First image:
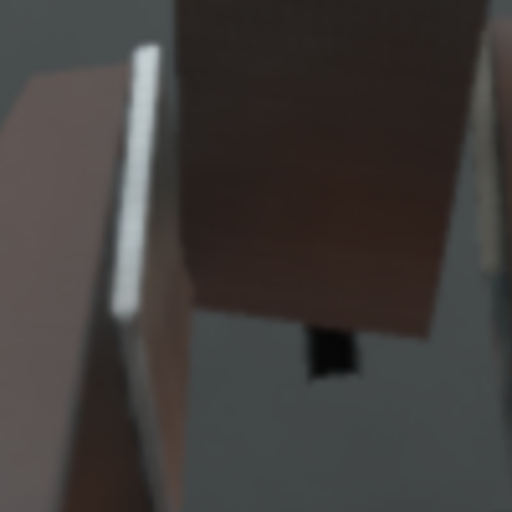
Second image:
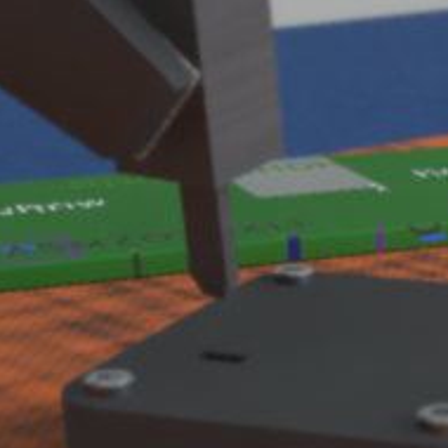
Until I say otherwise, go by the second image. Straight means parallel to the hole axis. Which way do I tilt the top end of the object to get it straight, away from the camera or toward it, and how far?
Away from the camera, 7 degrees
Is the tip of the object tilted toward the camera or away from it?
away
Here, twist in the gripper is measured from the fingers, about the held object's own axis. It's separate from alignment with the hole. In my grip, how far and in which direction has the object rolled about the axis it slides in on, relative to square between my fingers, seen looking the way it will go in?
13° clockwise
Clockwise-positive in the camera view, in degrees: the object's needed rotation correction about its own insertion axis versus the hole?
-13°
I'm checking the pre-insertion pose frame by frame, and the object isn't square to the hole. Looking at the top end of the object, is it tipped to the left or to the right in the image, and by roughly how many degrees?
To the left, about 4°
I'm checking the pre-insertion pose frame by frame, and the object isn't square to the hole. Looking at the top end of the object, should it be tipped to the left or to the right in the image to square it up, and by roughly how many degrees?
To the right, about 4°
